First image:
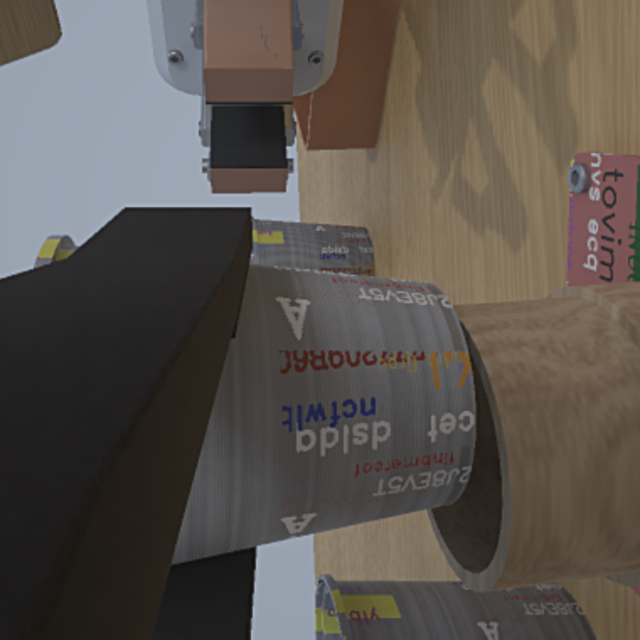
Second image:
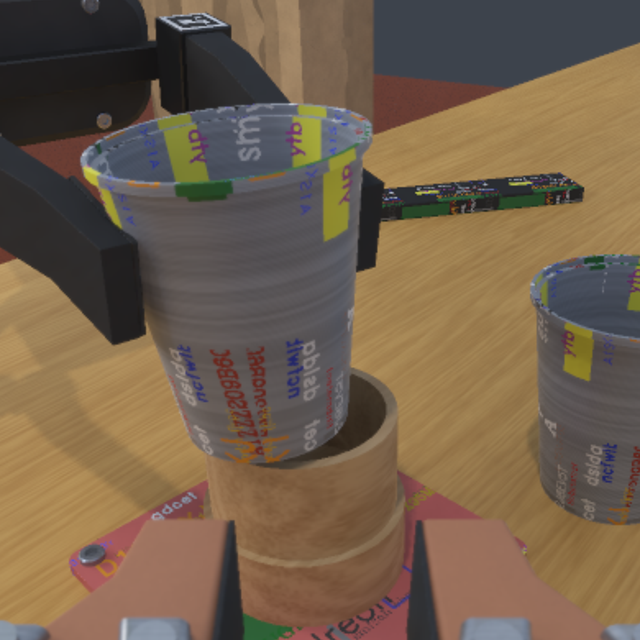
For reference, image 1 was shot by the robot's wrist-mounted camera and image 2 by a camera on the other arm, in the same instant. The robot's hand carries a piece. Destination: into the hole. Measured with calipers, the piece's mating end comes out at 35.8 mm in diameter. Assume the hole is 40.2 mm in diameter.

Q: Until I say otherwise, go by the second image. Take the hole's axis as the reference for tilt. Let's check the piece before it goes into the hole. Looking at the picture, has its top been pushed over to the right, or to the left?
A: Left
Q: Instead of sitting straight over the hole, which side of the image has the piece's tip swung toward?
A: Right
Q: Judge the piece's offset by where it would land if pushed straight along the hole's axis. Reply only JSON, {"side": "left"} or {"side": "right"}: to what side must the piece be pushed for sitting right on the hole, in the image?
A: {"side": "right"}
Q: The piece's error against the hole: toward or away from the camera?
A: Toward
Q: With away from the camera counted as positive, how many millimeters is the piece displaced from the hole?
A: -6.0 mm
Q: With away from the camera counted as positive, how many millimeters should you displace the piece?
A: 6.0 mm
